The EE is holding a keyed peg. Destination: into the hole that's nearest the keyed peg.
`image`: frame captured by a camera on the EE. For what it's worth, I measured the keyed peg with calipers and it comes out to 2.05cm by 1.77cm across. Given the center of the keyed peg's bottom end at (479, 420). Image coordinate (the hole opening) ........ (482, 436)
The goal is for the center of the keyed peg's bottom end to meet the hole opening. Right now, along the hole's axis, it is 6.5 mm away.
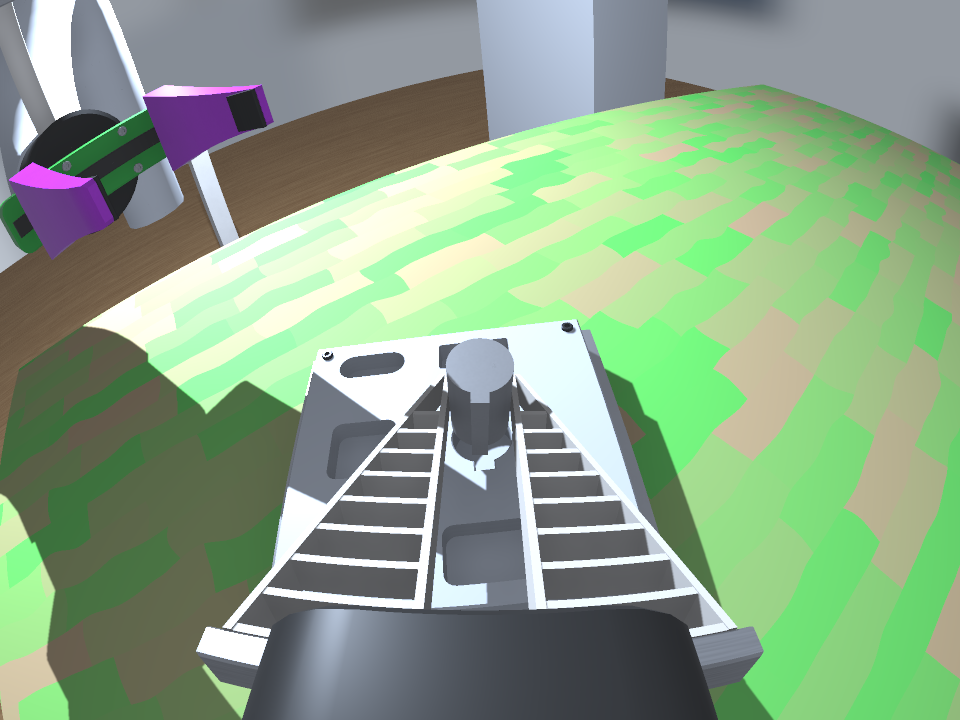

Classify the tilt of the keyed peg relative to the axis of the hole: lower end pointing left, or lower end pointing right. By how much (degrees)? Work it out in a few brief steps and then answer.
Lower end at (479, 420)
20 mm back along its center line: (479, 384)
If it were straight, that would be at (473, 375)
The difference has a component of 5.0 px right
At about 3.63 px/mm, that's 5.0 / 3.63 = 1.4 mm
Its top leans asin(1.4 / 20) = 4° that way, so its lower end points left
Answer: left, 4 degrees
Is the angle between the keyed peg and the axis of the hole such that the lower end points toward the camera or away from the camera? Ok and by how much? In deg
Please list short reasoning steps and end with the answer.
Lower end at (479, 420)
20 mm back along its center line: (479, 384)
If it were straight, that would be at (473, 375)
The difference has a component of 8.8 px toward the camera
At about 2.61 px/mm, that's 8.8 / 2.61 = 3.4 mm
Its top leans asin(3.4 / 20) = 10° that way, so its lower end points away from the camera
Answer: away, 10 degrees
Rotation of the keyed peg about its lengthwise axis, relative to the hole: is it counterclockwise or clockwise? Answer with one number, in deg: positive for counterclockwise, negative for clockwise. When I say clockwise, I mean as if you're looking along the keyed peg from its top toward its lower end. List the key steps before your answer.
Across its lower end, its midline runs from (451, 420) to (508, 420)
Matched to the hole, that would run from (451, 422) to (508, 418)
So it's rolled about 5° clockwise
Answer: -5
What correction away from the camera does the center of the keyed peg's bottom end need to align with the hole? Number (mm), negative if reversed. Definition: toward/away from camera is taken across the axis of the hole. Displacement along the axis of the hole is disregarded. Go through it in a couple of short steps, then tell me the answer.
Lower end at (479, 420), hole at (482, 436)
Gap along the axis ≈ 6.5 mm
Pushed straight in, it lands at (481, 433)
Its miss has a component of 3.3 px away from the camera
Scale that way ≈ 2.49 px/mm
Offset = 3.3 / 2.49 = 1.3 mm
Answer: -1.3
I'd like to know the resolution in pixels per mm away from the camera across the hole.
2.5
